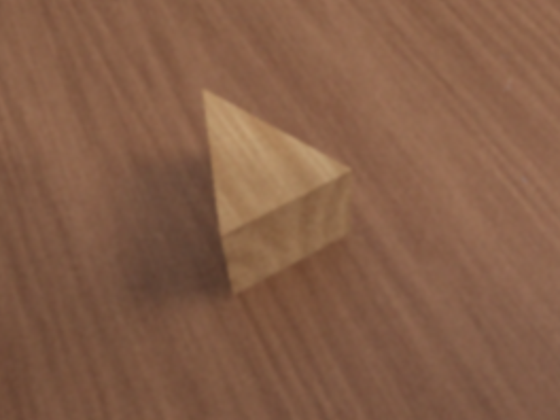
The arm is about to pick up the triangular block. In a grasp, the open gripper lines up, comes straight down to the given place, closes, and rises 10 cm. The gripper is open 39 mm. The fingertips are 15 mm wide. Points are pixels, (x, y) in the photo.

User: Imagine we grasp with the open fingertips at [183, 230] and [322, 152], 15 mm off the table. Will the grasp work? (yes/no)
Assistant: yes
